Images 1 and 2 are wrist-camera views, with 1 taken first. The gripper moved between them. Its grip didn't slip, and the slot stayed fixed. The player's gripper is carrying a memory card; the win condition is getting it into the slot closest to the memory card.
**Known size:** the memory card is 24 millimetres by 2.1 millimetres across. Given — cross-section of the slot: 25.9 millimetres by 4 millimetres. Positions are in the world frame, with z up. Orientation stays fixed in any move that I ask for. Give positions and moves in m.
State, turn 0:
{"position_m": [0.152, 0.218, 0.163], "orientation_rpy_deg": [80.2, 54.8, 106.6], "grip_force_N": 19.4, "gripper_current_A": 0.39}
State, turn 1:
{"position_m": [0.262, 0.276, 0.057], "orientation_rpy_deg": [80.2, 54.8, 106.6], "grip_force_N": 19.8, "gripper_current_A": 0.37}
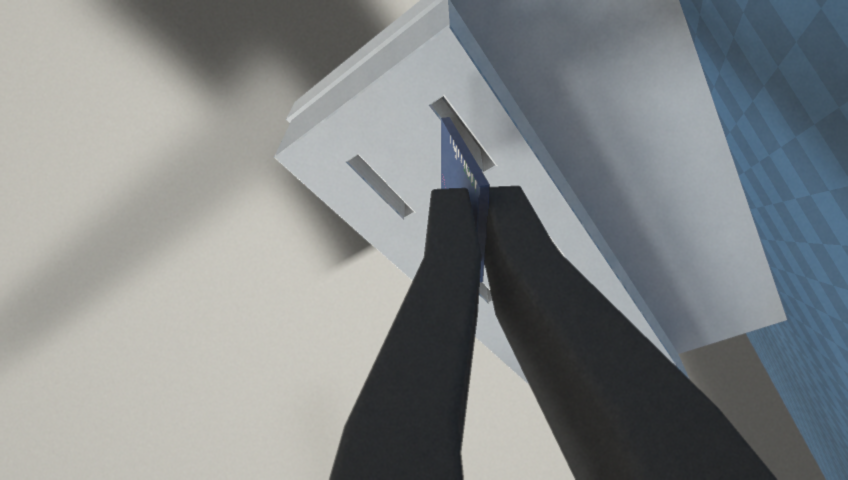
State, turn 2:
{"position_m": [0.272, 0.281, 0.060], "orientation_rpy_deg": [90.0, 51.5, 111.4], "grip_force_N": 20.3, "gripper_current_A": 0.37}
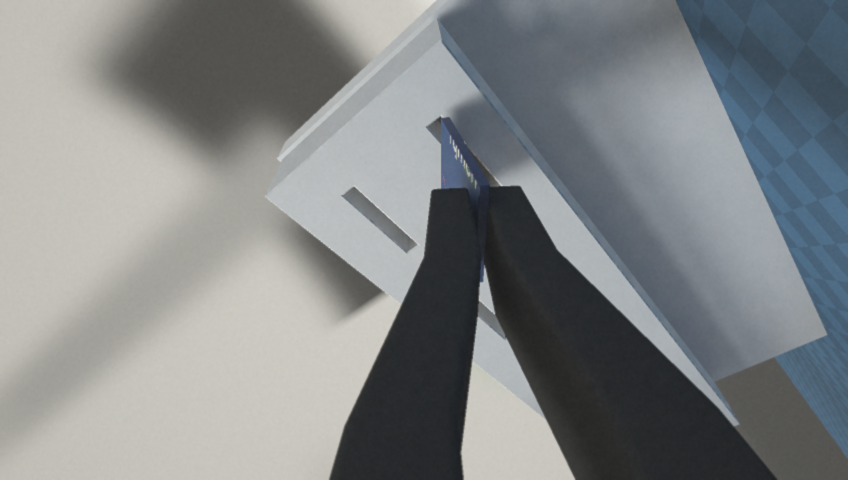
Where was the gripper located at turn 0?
[0.152, 0.218, 0.163]
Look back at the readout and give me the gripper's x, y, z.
[0.272, 0.281, 0.060]
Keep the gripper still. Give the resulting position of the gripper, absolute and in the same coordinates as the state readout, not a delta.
[0.272, 0.281, 0.060]
